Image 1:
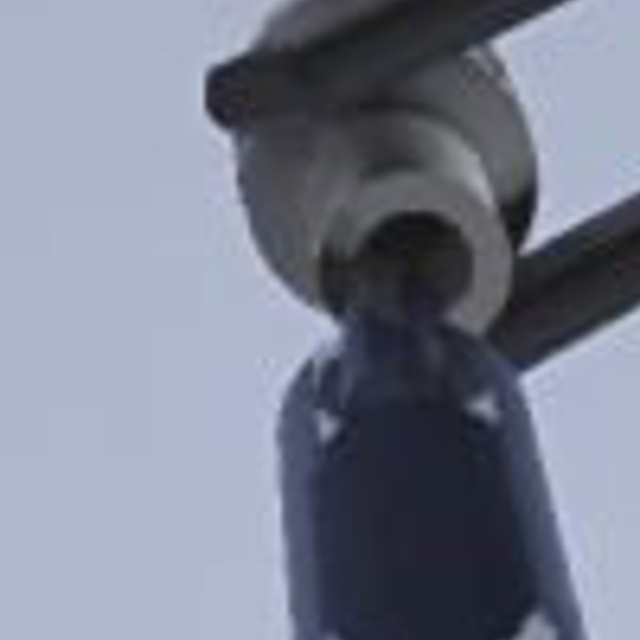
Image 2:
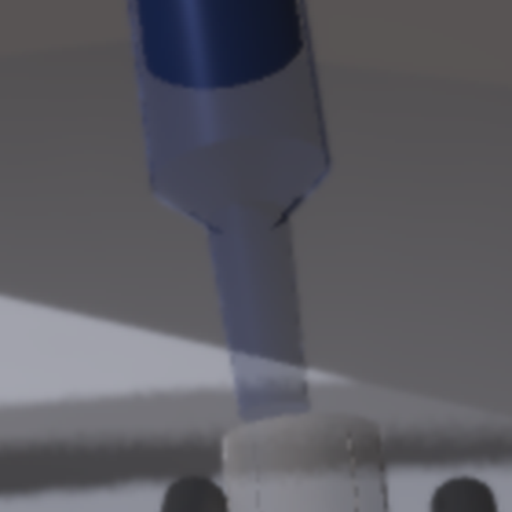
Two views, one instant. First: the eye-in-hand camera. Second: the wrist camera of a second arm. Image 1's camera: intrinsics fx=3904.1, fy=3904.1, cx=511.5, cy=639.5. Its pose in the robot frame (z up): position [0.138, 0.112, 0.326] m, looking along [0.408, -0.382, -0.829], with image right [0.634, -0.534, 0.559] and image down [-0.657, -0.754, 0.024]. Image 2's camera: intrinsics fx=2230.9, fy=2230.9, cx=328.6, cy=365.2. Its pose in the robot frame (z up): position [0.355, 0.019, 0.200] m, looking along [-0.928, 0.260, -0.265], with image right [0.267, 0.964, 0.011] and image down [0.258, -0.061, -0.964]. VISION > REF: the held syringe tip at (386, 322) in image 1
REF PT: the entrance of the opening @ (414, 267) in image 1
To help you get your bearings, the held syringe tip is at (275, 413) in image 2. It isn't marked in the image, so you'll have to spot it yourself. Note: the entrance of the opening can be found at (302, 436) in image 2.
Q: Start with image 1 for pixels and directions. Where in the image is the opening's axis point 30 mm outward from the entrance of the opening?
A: (462, 438)
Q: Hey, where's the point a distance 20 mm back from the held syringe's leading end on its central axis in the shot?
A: (409, 465)
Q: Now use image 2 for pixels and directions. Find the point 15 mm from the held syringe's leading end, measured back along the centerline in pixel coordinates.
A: (244, 196)
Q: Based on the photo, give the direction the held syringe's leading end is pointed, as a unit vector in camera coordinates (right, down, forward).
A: [0.14, 0.93, -0.33]
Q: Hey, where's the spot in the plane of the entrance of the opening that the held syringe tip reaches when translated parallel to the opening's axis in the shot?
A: (277, 447)
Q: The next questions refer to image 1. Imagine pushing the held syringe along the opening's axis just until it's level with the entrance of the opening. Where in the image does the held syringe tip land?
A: (383, 311)
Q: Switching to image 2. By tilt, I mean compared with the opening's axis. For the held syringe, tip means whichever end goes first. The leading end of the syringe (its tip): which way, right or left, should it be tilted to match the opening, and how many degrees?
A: Left, 3°
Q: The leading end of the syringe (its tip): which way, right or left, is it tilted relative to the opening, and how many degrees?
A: Right, 3°
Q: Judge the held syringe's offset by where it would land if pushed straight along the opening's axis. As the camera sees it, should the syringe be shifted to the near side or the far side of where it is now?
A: the near side
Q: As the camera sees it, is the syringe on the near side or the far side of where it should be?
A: the far side
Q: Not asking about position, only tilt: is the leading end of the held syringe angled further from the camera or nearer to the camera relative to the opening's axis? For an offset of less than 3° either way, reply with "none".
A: none
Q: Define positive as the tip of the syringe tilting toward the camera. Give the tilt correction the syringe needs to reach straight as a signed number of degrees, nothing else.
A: -2
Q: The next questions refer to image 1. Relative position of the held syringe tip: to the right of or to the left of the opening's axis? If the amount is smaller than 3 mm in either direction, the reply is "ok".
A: ok
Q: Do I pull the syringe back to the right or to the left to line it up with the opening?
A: right
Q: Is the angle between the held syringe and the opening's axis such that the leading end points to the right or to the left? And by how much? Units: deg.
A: 2° right
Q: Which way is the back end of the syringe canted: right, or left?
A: It's canted left.
